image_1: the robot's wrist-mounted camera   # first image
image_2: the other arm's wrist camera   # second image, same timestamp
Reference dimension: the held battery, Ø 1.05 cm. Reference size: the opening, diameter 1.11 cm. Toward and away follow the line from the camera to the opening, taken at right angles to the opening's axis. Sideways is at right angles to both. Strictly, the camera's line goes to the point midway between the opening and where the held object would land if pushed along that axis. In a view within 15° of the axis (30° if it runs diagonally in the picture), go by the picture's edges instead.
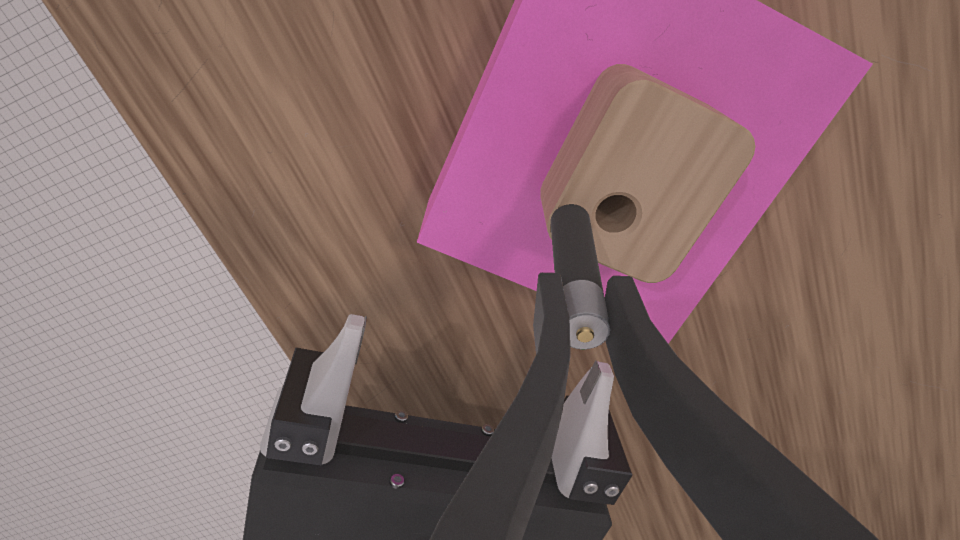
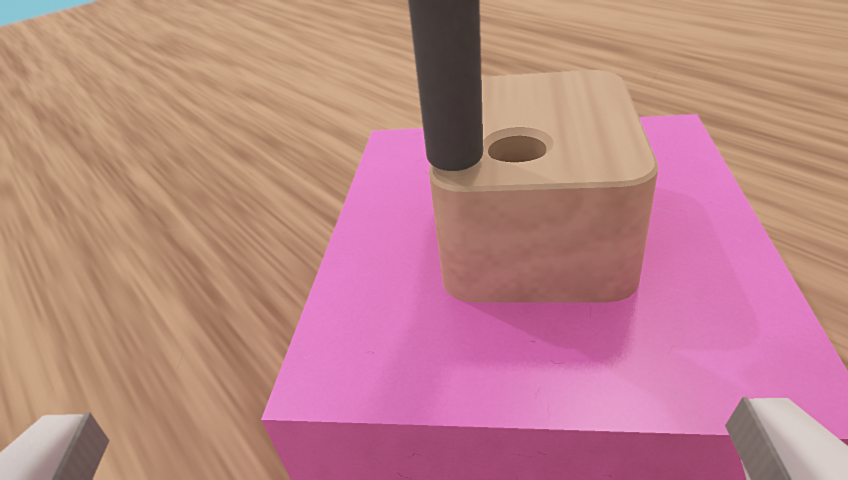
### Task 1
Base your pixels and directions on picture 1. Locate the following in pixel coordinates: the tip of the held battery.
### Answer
[570, 220]

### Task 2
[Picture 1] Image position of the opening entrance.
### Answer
[616, 215]

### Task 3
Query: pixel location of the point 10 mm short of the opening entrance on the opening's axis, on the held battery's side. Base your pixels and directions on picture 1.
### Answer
[624, 230]

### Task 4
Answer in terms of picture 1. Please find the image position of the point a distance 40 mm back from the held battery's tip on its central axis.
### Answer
[583, 319]

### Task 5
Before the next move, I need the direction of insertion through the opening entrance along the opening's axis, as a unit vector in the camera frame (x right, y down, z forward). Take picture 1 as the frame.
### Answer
[0.02, -0.46, 0.89]

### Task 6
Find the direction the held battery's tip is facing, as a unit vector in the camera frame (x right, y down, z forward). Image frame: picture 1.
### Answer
[0.05, -0.60, 0.80]

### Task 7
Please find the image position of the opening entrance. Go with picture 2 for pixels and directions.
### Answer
[517, 143]

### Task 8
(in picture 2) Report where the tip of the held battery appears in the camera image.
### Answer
[454, 154]

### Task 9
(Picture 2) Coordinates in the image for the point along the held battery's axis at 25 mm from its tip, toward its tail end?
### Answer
[445, 24]

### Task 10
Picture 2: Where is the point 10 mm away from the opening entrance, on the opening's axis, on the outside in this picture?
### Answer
[516, 94]

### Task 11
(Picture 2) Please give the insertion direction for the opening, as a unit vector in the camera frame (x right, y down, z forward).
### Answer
[0.11, 0.78, 0.61]

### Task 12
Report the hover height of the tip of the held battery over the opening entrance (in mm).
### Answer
2 mm

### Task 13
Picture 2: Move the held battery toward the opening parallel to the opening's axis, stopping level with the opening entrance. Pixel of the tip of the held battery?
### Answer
[455, 162]

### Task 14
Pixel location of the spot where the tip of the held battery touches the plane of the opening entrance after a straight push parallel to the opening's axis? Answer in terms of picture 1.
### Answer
[569, 217]

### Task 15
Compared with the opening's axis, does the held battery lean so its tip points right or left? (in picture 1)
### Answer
right

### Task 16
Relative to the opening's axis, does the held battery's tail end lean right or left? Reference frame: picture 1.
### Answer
left

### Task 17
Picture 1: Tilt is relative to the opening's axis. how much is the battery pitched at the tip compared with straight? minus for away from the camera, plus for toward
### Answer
+7°

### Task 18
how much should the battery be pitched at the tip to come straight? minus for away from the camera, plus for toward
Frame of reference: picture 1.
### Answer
-7°
